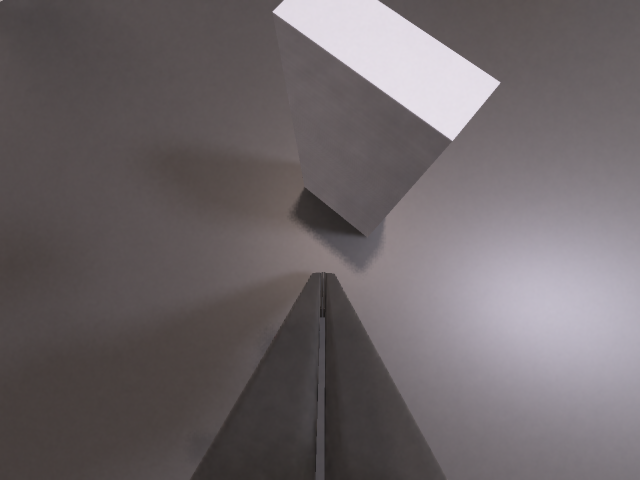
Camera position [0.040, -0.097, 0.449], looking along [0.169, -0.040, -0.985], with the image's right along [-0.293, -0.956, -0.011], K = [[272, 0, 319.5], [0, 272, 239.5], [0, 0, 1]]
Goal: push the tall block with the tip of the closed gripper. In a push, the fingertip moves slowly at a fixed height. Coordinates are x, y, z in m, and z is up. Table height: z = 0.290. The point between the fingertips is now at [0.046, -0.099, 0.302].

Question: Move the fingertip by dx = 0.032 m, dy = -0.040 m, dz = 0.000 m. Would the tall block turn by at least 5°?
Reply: Yes.

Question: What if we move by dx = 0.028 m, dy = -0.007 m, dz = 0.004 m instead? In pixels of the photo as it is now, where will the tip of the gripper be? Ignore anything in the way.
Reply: [320, 221]

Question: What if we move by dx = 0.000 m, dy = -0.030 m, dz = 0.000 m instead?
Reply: [376, 259]

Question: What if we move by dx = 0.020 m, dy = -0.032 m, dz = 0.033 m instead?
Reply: [381, 205]
